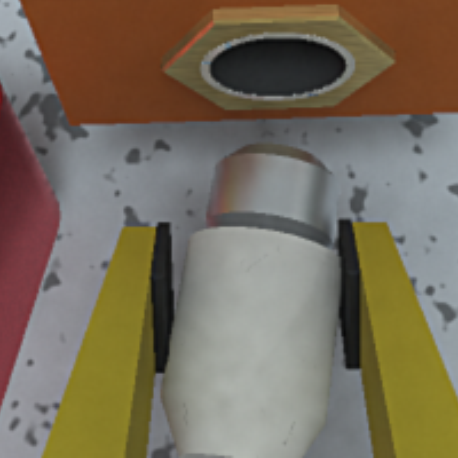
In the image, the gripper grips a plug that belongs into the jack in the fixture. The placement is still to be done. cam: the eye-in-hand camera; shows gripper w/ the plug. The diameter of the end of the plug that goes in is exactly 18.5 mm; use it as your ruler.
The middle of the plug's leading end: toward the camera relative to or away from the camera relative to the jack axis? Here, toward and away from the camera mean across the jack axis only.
Away
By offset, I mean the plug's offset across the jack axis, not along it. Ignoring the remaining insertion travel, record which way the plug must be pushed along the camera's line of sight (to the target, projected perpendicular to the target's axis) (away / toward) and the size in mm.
Toward, 15.9 mm
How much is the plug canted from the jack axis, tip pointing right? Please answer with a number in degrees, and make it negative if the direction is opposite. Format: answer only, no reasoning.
10.0
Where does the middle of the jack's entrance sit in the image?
(277, 68)
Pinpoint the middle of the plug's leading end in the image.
(279, 161)
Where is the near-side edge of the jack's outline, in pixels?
(276, 37)
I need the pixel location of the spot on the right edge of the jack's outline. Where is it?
(346, 66)
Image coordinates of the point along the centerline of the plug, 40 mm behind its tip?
(236, 452)
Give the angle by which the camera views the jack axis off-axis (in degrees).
64.5°
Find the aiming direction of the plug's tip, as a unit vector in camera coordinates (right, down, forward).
[0.16, -0.83, 0.53]
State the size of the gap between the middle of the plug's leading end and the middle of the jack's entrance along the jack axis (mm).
7.4 mm
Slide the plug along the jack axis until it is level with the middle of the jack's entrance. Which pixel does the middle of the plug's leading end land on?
(277, 114)
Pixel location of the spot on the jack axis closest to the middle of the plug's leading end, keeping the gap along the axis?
(279, 117)
